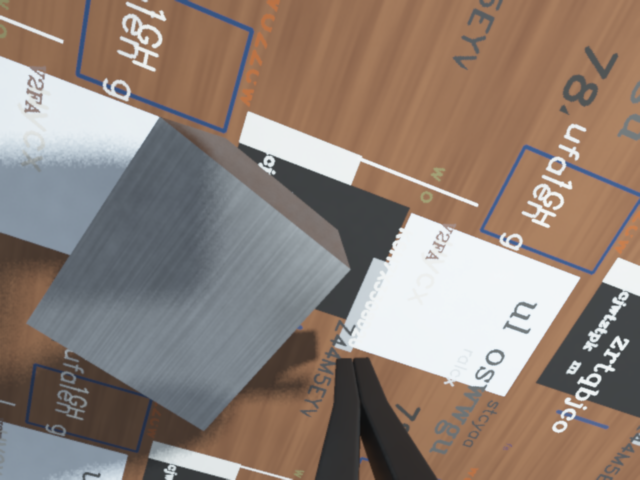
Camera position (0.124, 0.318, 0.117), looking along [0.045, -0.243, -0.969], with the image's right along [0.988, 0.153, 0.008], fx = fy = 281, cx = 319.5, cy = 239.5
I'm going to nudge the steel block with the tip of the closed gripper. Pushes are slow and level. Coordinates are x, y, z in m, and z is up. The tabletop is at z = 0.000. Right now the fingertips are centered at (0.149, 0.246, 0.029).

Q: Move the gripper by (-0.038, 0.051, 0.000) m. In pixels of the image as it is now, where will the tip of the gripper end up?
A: (263, 226)

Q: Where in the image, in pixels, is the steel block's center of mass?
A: (216, 266)

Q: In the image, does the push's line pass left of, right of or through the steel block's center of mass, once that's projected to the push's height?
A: Right of it

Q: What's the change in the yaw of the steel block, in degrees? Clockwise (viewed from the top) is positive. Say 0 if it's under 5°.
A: -37

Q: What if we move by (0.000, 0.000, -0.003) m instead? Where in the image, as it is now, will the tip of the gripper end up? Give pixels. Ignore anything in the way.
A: (351, 369)

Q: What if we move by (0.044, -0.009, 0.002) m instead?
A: (464, 415)

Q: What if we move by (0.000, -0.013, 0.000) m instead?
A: (346, 404)

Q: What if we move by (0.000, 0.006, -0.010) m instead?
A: (352, 346)

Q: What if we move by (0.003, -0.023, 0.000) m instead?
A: (349, 426)
